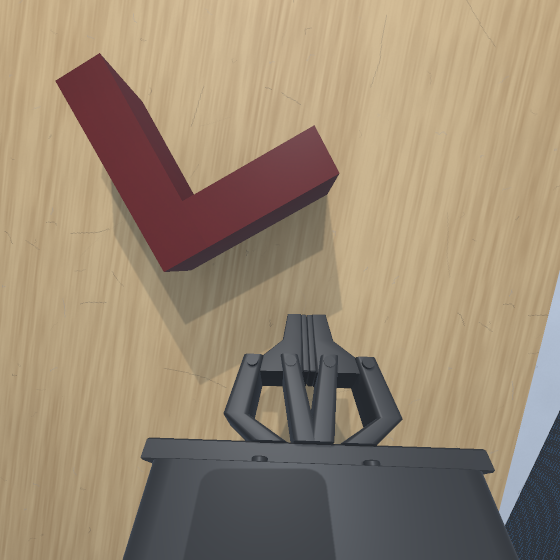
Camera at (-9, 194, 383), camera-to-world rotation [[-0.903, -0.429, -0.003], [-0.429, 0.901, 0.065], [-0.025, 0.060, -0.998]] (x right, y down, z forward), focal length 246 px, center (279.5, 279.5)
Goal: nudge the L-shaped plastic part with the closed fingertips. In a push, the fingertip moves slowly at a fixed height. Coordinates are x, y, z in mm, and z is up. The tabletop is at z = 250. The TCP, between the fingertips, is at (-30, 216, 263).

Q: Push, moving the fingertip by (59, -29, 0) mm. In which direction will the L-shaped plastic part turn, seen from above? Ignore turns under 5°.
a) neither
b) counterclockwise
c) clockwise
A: a

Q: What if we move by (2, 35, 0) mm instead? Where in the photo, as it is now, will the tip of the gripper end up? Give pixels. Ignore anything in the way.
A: (271, 383)
